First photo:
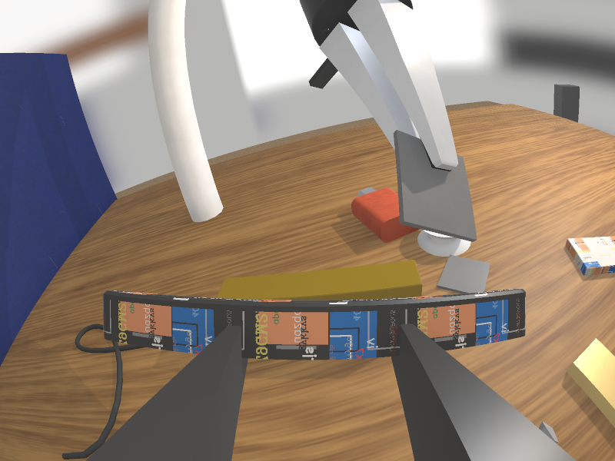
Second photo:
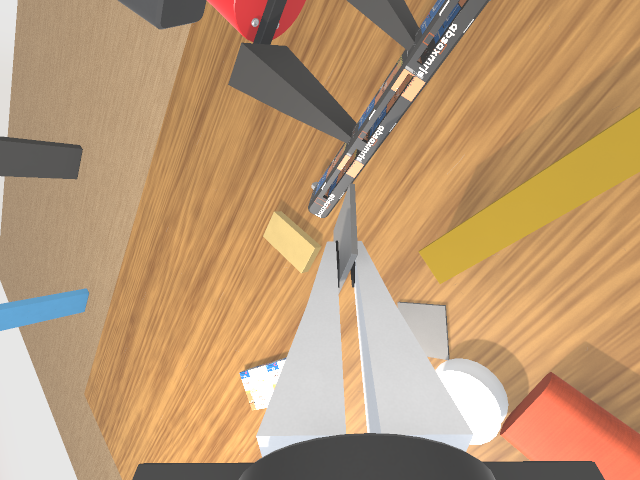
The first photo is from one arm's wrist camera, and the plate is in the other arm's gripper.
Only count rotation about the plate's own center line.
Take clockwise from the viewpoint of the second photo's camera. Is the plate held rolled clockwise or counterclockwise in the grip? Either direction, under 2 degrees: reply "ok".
Clockwise

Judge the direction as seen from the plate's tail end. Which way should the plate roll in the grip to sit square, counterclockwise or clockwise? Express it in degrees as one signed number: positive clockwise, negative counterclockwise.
-12

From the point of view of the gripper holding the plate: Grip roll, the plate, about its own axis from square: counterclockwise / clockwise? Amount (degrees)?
Clockwise, 12 degrees
